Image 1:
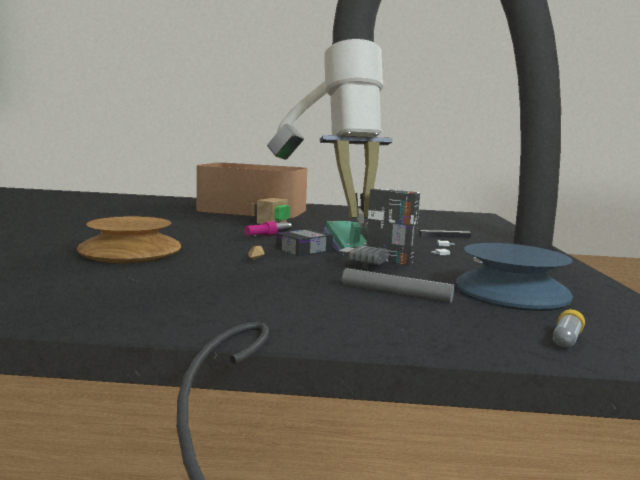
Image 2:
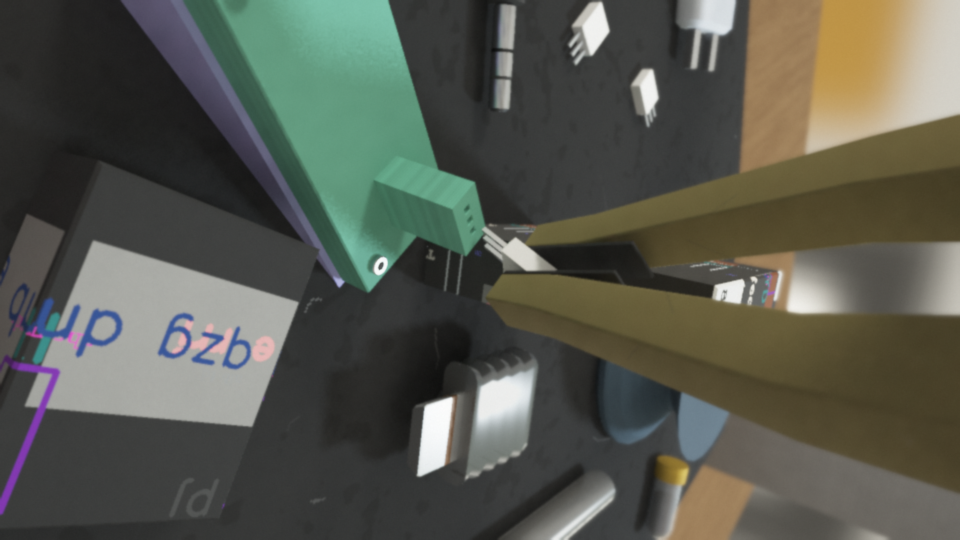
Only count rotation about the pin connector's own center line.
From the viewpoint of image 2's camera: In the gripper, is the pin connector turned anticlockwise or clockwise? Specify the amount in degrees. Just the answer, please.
5° anticlockwise
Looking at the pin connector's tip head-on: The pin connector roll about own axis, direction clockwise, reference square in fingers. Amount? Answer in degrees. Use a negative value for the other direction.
5
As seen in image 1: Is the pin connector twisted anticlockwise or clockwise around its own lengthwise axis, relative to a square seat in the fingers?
anticlockwise
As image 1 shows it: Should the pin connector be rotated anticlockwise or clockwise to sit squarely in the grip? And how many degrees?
5° clockwise
